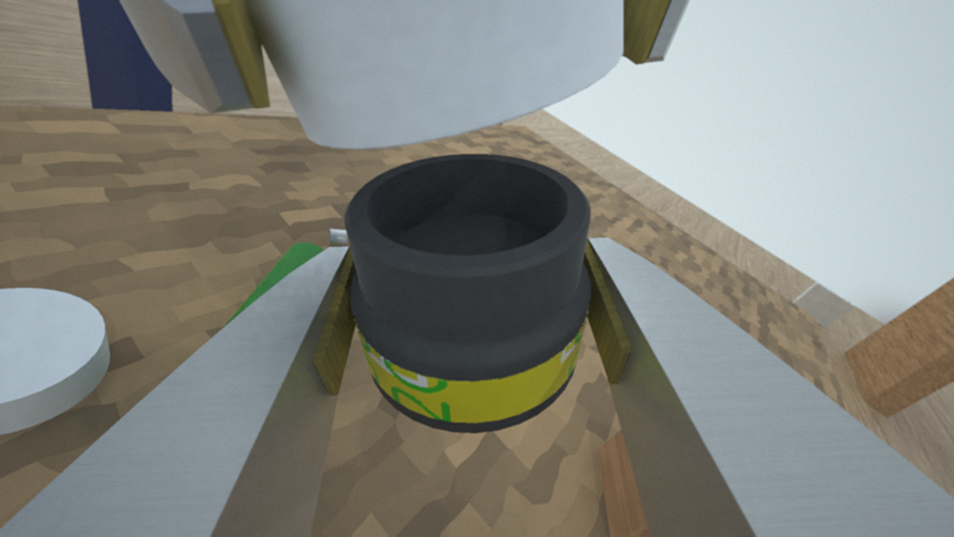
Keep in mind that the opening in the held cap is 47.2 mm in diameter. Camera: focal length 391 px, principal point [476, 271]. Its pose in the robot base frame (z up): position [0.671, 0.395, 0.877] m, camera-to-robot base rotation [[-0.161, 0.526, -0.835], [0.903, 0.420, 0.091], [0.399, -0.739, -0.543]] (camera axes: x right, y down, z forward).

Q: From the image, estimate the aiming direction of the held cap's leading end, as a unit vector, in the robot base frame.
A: [-0.14, 0.57, -0.81]
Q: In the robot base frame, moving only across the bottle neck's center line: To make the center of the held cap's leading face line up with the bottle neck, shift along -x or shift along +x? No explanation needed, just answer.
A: +x
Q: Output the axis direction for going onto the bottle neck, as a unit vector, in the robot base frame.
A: [-0.10, 0.40, -0.91]
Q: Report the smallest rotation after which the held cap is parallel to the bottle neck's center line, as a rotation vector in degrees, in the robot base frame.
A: [-11, -3, 0]
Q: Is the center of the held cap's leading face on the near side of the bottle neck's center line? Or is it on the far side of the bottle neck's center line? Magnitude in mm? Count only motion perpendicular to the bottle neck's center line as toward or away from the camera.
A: Far side, 3.1 mm
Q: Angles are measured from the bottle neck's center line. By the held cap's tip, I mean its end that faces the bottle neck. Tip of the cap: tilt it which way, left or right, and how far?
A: 12° to the left
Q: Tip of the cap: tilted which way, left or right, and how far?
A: 12° to the right
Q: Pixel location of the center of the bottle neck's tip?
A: [467, 197]
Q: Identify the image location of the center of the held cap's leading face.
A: [457, 82]
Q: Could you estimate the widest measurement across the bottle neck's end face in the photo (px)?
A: 237 px
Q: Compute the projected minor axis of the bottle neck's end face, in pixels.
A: 114 px
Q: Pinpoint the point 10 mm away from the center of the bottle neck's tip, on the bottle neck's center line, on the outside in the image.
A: [465, 145]
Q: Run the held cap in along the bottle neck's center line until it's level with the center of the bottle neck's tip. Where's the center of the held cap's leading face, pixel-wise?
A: [462, 190]
